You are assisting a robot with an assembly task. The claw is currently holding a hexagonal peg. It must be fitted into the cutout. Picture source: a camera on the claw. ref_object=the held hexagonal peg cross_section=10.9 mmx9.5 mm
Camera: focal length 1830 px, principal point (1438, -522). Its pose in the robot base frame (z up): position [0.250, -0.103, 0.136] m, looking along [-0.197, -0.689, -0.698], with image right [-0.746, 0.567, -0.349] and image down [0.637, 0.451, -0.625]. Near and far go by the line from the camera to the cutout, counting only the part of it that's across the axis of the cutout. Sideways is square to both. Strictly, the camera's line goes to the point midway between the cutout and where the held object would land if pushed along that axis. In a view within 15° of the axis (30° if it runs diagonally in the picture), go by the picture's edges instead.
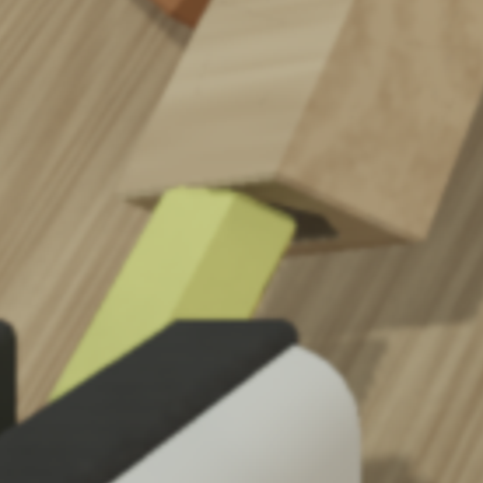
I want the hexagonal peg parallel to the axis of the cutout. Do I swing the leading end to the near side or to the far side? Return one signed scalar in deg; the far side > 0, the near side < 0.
-1

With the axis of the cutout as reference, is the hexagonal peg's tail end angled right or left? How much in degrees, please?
4 deg left

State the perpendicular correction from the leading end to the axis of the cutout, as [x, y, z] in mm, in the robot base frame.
[0.2, -0.1, -3.7]

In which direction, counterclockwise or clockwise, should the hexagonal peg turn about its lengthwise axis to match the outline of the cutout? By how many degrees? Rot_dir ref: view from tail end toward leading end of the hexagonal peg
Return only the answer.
20 deg counterclockwise

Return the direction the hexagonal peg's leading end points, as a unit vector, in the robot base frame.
[-0.65, -0.76, -0.07]

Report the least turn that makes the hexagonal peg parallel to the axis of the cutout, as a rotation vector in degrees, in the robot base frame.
[-3, 2, 1]

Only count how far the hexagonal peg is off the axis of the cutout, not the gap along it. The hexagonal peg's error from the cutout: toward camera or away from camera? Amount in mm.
Toward camera, 2.4 mm.

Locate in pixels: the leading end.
(233, 211)

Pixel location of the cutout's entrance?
(270, 221)

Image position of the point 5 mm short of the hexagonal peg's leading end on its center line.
(198, 275)

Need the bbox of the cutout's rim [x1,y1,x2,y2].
[198, 198, 340, 243]

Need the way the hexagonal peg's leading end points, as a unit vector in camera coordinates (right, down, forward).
[0.07, -0.71, 0.70]

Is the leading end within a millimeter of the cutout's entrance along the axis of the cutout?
Yes

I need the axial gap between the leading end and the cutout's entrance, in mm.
0.5

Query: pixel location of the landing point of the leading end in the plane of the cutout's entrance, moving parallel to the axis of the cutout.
(235, 205)

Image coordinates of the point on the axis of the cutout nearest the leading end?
(267, 227)

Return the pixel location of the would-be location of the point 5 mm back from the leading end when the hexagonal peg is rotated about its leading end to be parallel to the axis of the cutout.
(203, 276)
